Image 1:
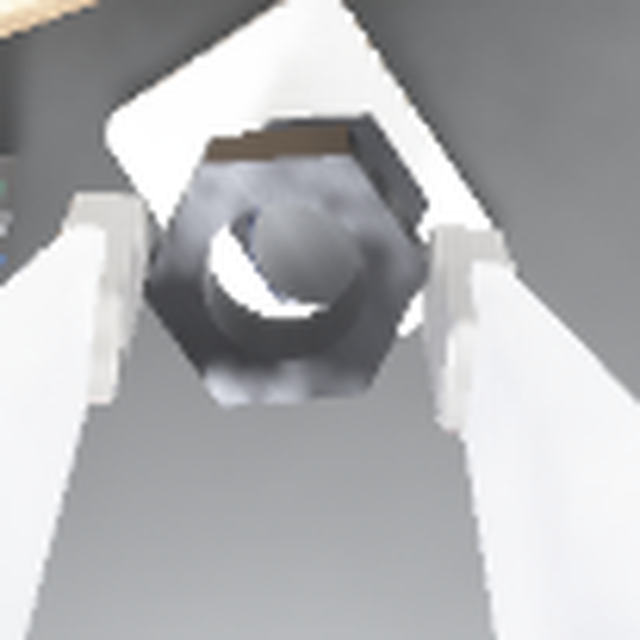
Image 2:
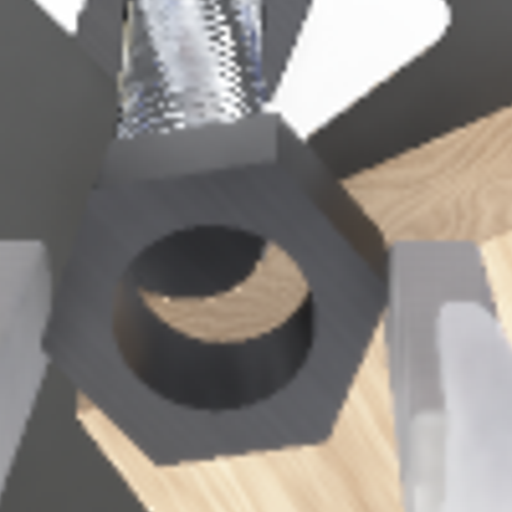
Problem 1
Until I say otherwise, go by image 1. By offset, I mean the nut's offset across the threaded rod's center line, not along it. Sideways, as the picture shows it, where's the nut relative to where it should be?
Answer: Too far left
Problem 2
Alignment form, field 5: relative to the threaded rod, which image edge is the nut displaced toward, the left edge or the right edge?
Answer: Left edge
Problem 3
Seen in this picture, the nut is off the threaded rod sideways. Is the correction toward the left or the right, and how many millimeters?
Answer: Toward the right, 3.2 mm
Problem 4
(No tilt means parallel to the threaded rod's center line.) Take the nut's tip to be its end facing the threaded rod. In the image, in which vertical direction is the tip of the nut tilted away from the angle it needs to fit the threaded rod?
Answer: Up
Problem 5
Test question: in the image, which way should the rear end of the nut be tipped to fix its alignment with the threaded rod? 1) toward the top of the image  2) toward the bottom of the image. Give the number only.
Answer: 1
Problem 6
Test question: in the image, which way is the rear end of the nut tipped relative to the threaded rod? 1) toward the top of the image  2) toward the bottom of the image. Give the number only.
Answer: 2
